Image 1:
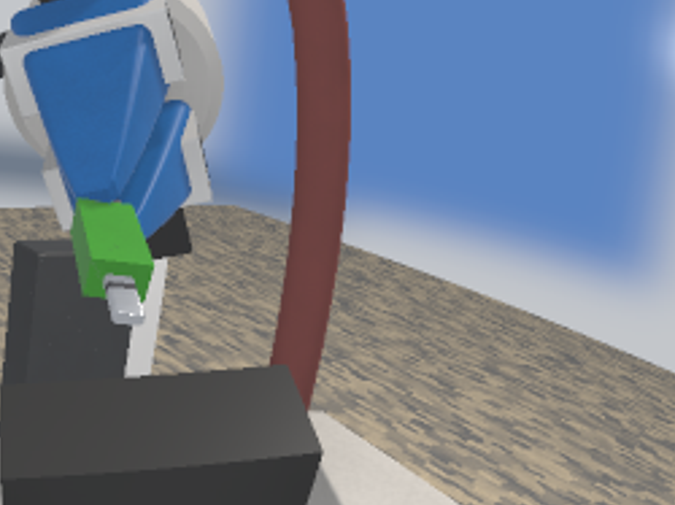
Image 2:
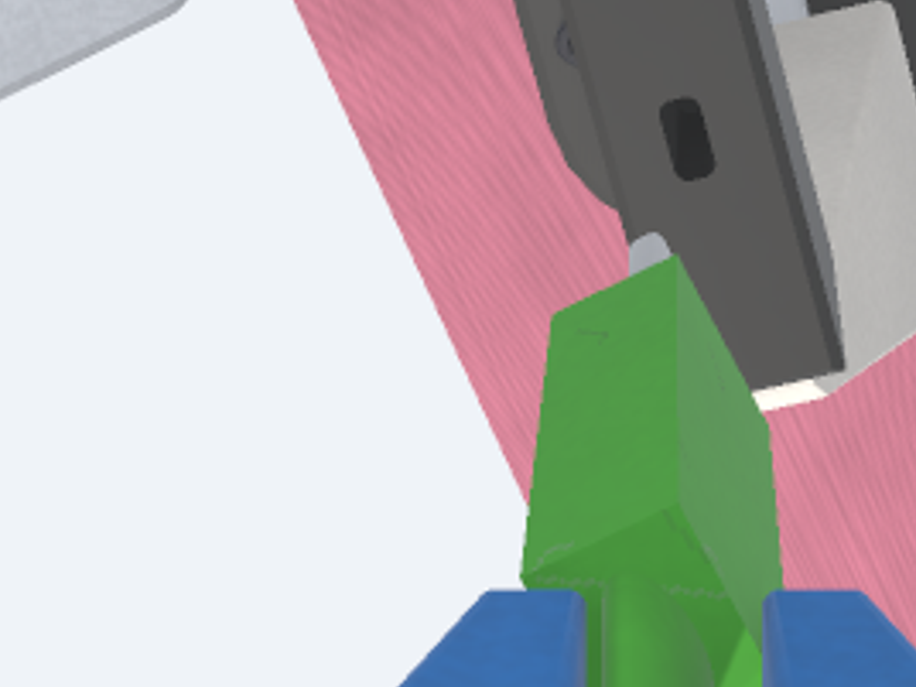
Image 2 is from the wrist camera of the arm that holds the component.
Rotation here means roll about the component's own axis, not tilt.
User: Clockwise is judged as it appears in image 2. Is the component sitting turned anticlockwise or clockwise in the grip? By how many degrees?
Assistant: 27 degrees anticlockwise
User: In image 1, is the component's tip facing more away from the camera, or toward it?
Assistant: toward
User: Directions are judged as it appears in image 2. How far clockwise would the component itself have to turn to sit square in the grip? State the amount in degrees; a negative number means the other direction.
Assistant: +27
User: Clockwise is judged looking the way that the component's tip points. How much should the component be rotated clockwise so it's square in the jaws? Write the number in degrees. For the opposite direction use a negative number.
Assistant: +27
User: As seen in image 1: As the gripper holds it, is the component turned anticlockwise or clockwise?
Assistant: clockwise
